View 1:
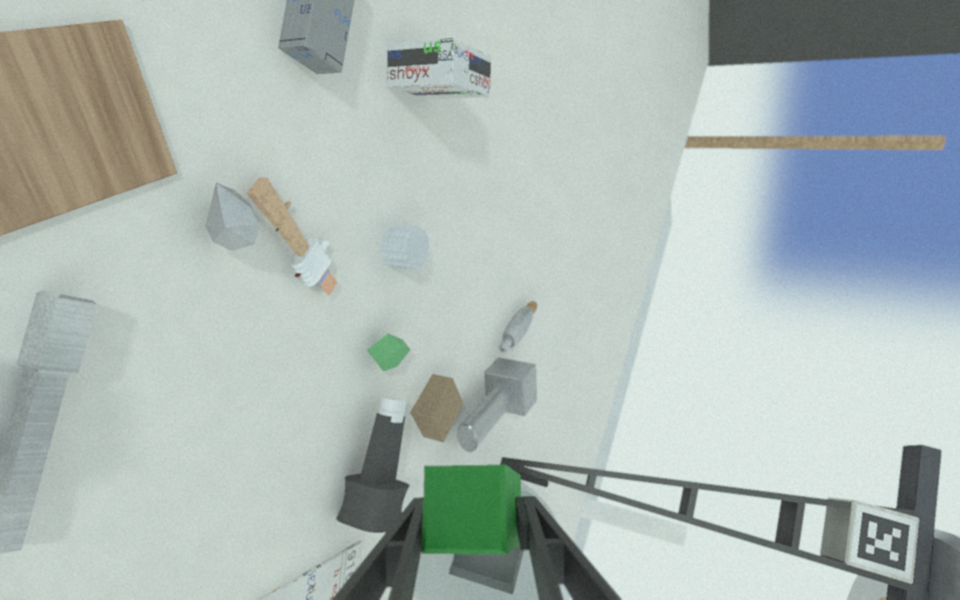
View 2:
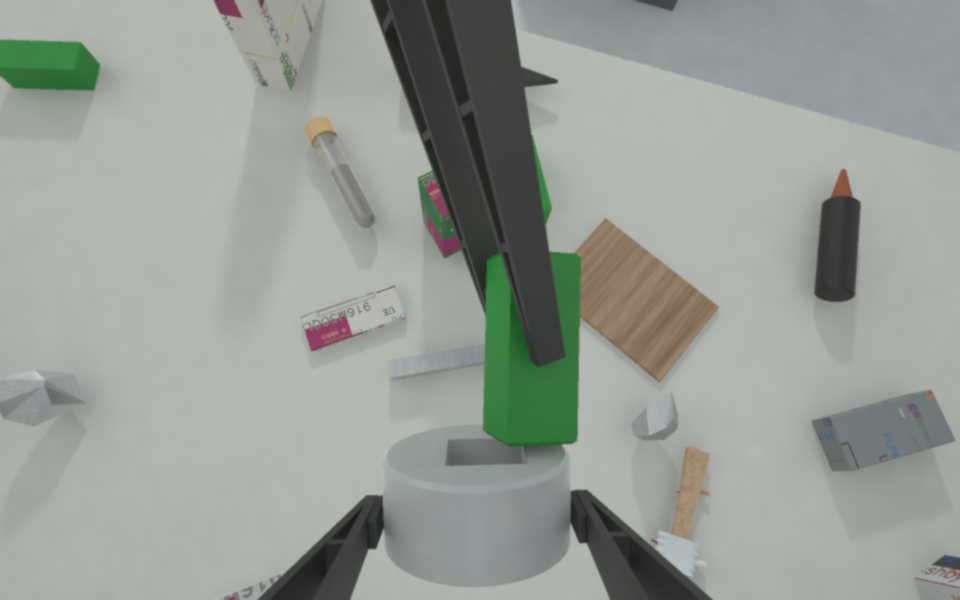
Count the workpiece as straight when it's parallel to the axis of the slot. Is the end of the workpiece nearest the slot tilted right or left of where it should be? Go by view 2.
left
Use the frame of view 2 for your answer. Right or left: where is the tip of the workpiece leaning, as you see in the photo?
left
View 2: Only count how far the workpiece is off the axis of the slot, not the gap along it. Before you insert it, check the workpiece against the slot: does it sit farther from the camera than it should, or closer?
Farther
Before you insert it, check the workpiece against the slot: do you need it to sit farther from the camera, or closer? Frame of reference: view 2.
Closer
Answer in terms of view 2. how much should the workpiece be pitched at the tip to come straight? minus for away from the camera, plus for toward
-8°
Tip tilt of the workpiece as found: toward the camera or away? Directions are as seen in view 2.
As found, the tip is tilted 8° toward the camera.
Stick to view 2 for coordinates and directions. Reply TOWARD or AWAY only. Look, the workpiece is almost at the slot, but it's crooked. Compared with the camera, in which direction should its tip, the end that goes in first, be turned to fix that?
AWAY
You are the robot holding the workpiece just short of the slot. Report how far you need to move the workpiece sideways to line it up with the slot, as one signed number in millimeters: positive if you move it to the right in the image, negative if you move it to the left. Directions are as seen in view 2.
-10 mm
